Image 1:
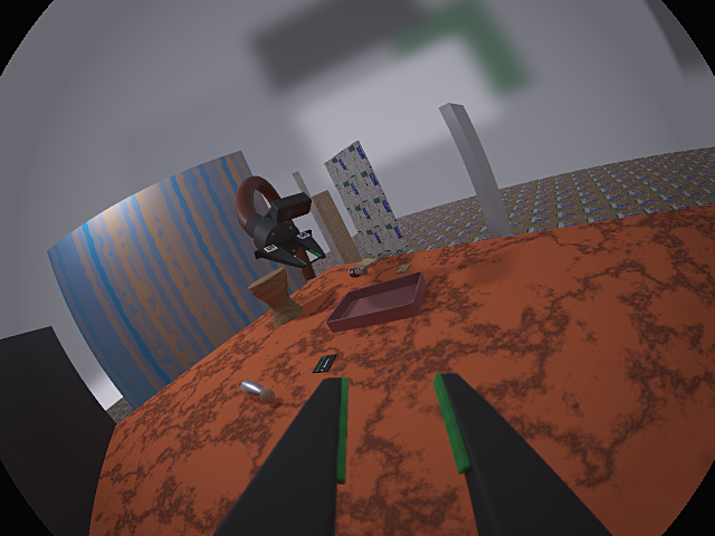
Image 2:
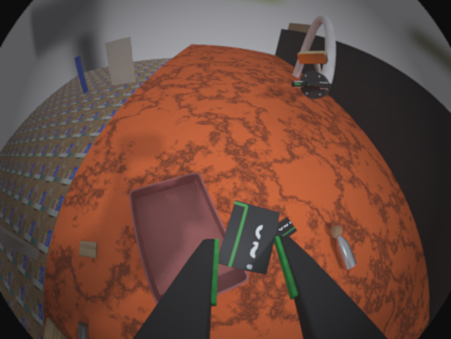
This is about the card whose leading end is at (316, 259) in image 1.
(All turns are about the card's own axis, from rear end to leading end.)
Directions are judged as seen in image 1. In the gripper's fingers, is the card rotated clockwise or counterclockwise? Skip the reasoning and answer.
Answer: counterclockwise
